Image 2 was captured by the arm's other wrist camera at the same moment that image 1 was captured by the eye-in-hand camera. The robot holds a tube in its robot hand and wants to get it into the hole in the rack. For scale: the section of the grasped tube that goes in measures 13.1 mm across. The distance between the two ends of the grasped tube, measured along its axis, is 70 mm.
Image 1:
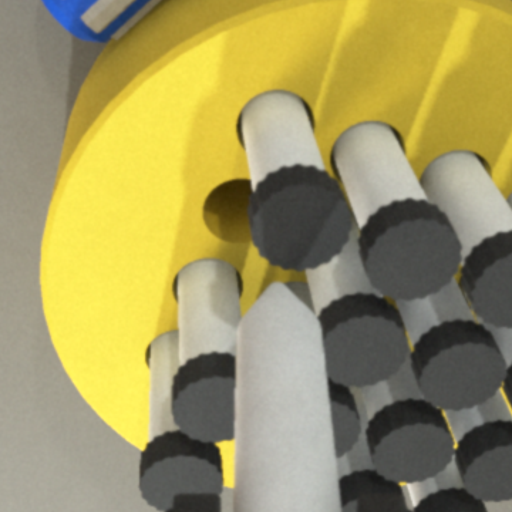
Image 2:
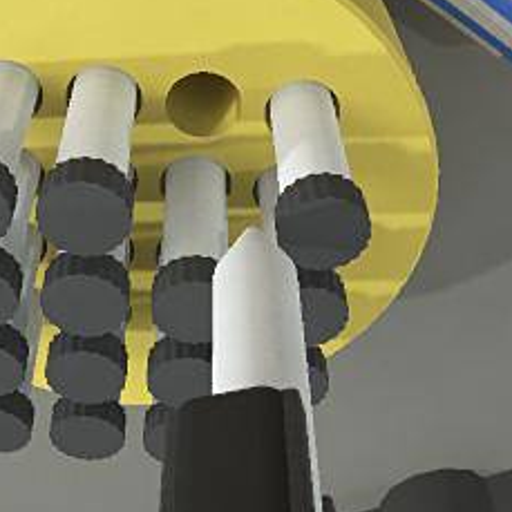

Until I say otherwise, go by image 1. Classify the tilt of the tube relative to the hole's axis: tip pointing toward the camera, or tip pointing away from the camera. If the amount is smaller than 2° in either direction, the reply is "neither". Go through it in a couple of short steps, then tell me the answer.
If it were straight, the tube would be seen about 36° from end-on
It's seen about 35° from end-on
Its rear end leans 36 - 35 = 1° toward the camera, so its tip points away from the camera
So: neither
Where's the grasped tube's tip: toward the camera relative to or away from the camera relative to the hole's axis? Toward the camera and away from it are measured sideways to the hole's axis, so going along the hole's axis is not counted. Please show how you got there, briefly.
Image 1: tip at (277, 290), hole at (239, 211)
Image 2: tip at (253, 234), hole at (203, 105)
Let g be the gap along the axis, d the offset away from image 1's camera, and s the offset to the right in image 1
s ≈ 4.4 mm
In image 1 it looks 13.8 mm out along the axis: 0.51 g + 0.86 d - 0.02 s = 13.8
In image 2 it looks 8.1 mm across the axis (right is positive): -0.92 d + 0.4 s = 8.1
Solving: g = 38.9 mm, d = -6.9 mm
So: Toward
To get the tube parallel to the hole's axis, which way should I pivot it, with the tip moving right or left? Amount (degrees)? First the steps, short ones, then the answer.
Tip at (277, 290)
30 mm back along its center line: (282, 416)
If it were straight, that would be at (300, 416)
The difference has a component of 17.9 px left
At about 7.28 px/mm, that's 17.9 / 7.28 = 2.5 mm
Its rear end leans asin(2.5 / 30) = 5° that way, so its tip points right
So: 5° left
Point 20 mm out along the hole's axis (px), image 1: (247, 264)
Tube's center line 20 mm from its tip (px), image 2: (257, 312)
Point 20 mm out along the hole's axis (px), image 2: (204, 162)
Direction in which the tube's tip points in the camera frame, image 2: [0.00, -0.54, 0.84]
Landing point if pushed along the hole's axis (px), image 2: (243, 110)
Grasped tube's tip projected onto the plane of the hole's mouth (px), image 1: (256, 179)
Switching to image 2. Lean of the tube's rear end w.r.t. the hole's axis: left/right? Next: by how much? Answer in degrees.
1° left
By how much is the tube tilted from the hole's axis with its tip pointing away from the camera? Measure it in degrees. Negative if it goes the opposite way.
+5
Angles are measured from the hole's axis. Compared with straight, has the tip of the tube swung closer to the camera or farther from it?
farther
